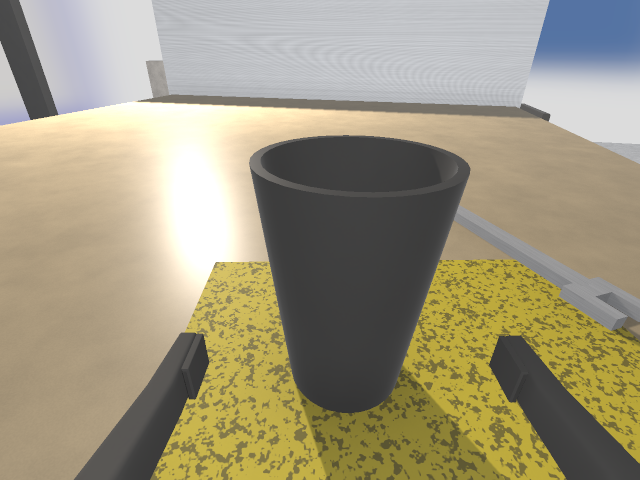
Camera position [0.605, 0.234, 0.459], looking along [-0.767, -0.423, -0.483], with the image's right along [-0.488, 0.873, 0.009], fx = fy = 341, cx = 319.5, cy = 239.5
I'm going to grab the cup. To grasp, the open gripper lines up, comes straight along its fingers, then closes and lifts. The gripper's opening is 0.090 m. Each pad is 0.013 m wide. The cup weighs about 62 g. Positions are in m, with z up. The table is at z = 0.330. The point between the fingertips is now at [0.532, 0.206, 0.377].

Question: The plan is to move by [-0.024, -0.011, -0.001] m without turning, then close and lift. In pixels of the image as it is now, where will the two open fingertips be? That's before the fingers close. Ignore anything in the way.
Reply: [233, 297] and [468, 299]

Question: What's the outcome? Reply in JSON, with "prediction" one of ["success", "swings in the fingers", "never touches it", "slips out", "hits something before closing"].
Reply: {"prediction": "success"}
